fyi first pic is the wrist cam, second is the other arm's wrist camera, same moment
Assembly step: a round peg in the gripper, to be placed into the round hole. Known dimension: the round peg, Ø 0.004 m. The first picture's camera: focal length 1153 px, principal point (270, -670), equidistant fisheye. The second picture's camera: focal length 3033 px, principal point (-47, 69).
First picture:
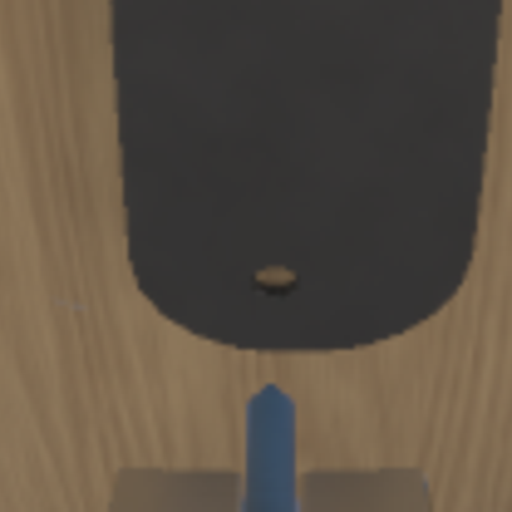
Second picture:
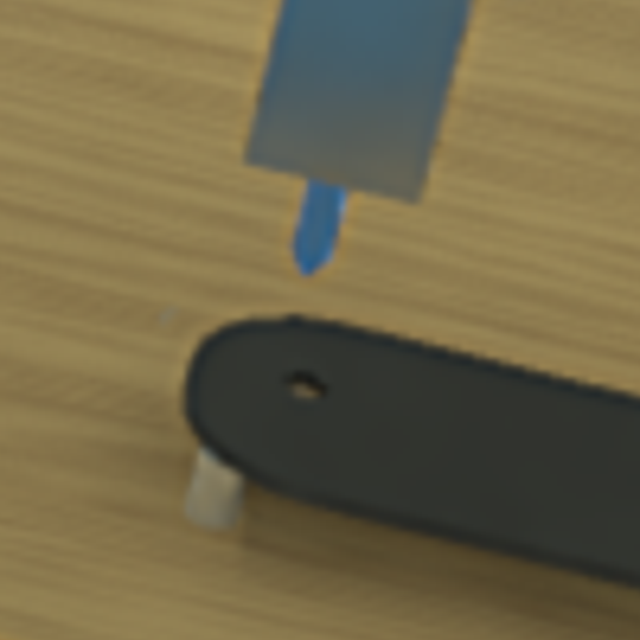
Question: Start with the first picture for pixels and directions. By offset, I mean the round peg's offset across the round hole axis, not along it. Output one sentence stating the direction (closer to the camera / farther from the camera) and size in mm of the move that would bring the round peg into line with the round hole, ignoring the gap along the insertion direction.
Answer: Move it 2.6 mm closer to the camera.
